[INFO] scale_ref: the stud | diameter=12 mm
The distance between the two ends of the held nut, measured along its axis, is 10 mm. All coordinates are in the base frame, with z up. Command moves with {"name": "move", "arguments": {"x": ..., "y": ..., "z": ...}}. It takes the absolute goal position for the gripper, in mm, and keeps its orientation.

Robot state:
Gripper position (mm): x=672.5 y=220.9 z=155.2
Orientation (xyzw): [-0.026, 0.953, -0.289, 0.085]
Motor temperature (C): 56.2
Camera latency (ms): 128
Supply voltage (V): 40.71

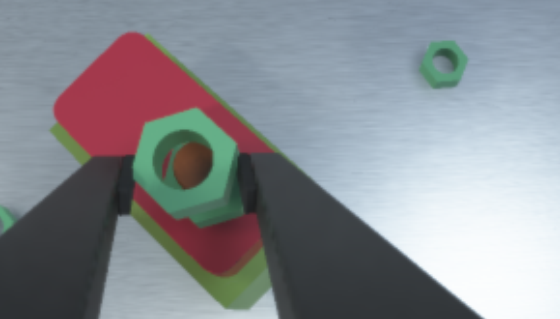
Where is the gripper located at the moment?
x=672.5 y=220.9 z=155.2
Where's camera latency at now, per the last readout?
128 ms
